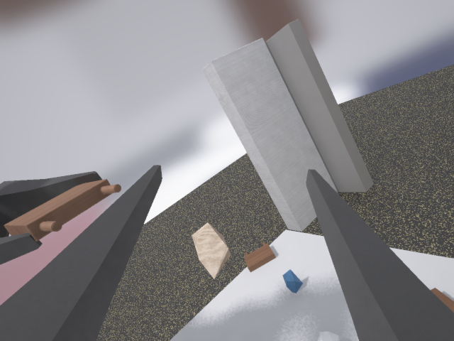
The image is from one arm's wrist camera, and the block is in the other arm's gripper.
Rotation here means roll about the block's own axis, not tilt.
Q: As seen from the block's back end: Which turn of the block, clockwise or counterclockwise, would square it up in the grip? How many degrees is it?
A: Clockwise, 10°
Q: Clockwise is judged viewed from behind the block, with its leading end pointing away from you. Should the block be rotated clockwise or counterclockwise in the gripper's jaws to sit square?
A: Clockwise
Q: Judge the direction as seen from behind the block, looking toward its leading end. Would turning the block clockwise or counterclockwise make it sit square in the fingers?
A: Clockwise
